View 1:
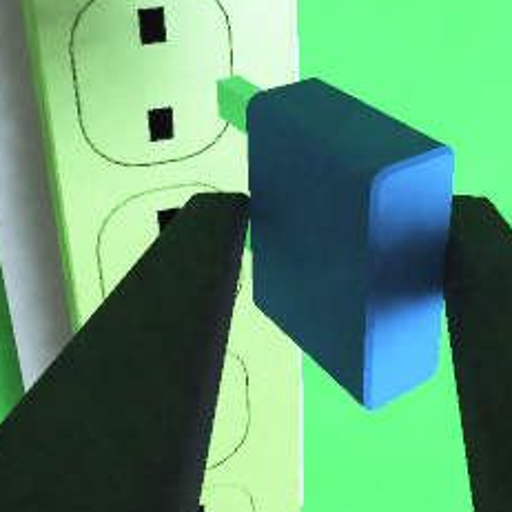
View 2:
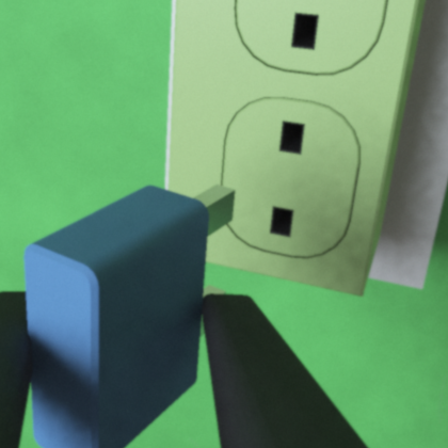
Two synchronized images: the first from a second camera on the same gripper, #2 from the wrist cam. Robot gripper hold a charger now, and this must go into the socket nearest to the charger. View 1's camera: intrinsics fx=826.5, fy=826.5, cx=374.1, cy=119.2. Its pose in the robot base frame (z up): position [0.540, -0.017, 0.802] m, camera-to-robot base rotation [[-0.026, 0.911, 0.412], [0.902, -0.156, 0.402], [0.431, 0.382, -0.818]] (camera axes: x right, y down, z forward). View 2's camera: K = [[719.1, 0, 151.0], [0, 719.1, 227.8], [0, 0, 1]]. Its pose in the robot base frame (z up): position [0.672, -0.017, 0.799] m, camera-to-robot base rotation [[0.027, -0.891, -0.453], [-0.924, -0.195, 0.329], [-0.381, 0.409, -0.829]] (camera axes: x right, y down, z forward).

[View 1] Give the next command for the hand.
Tilt the charger's tail end 14° left, pivoting on its tip. Move the charger 3.5 mm left. Then slide it straight in.
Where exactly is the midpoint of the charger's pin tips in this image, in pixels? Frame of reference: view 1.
[229, 154]
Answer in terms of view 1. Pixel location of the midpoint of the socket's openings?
[156, 76]
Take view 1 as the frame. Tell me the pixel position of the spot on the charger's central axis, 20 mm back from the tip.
[296, 202]
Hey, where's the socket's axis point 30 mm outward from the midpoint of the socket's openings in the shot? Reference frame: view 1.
[192, 133]
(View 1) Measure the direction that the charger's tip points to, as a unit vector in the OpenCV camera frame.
[-0.63, -0.34, 0.70]
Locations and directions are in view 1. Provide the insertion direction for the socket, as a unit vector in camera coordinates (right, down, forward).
[-0.43, -0.38, 0.82]
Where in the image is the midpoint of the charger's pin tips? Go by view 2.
[221, 252]
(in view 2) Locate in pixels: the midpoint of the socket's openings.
[286, 180]
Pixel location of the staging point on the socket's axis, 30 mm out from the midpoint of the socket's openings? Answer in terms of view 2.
[253, 232]
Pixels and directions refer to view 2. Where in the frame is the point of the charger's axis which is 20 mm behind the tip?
[162, 294]
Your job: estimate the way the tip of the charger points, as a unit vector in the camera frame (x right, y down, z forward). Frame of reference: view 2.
[0.59, -0.34, 0.73]
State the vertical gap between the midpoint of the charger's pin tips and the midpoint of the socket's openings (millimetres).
40.8
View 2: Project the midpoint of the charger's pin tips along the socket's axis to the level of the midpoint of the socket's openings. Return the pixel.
[272, 179]
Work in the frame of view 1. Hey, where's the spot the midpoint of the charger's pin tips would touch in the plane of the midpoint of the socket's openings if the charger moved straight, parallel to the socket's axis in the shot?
[173, 73]
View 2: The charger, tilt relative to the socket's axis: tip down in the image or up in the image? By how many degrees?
1° down
